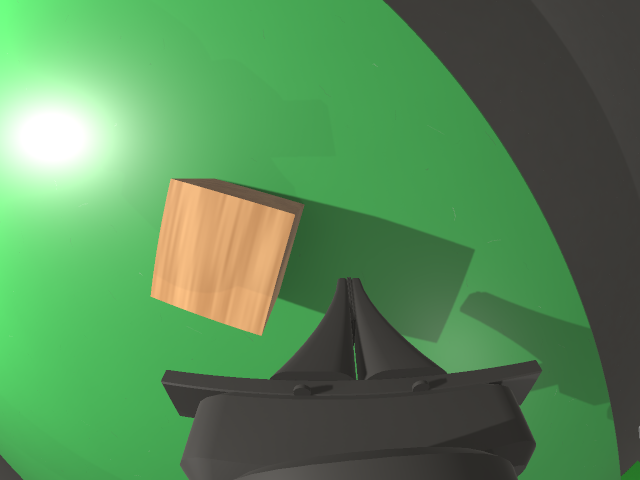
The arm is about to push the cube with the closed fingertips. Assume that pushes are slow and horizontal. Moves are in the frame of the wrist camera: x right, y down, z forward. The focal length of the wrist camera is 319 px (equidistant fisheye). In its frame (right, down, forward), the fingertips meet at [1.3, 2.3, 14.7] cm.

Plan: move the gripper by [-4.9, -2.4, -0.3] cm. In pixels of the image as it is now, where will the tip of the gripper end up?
[240, 239]

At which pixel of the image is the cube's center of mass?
[232, 246]

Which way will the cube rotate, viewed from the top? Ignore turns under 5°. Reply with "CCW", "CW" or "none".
CCW
